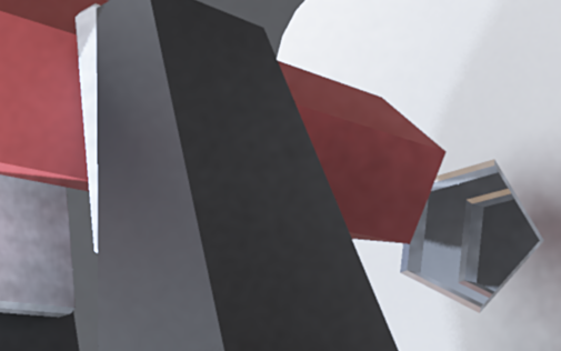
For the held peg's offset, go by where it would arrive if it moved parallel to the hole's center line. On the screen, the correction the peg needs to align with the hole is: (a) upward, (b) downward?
(b) downward
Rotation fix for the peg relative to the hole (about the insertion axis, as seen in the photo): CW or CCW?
CW
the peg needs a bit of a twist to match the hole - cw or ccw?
cw
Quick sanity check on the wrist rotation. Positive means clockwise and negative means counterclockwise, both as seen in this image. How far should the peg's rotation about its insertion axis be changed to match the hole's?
19°
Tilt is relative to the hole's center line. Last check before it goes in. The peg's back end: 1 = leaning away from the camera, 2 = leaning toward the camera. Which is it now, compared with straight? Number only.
1
